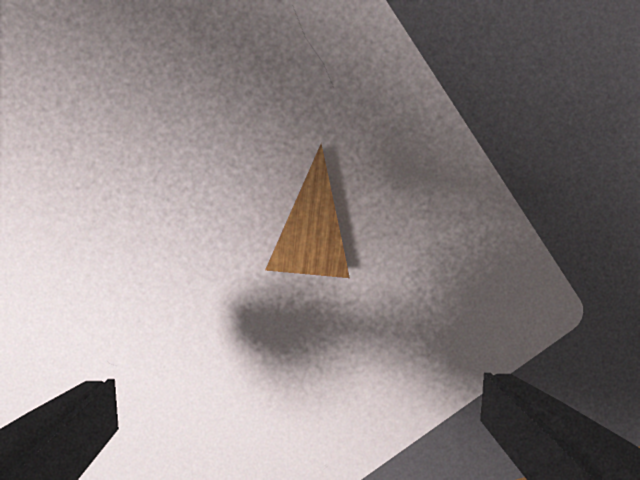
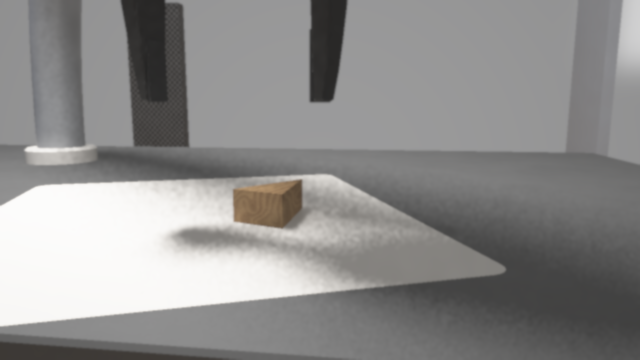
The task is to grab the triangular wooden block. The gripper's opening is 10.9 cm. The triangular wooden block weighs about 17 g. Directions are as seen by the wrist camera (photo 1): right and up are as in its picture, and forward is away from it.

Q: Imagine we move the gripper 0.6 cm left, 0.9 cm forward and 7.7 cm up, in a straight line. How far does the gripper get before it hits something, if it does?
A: All the way

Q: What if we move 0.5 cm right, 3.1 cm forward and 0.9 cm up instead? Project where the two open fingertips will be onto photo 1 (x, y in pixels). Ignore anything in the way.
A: [180, 340] and [457, 337]

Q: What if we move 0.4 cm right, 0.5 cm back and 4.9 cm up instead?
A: [122, 236] and [503, 238]

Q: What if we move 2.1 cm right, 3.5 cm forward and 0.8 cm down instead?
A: [225, 379] and [490, 375]

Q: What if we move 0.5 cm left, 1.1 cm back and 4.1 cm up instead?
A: [70, 268] and [482, 267]

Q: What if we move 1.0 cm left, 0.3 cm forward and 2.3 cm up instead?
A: [91, 322] and [445, 319]

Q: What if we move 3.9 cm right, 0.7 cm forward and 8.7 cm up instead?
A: [256, 116] and [589, 123]

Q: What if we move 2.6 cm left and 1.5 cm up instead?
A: [30, 350] and [398, 345]

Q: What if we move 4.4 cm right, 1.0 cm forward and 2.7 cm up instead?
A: [273, 303] and [596, 301]
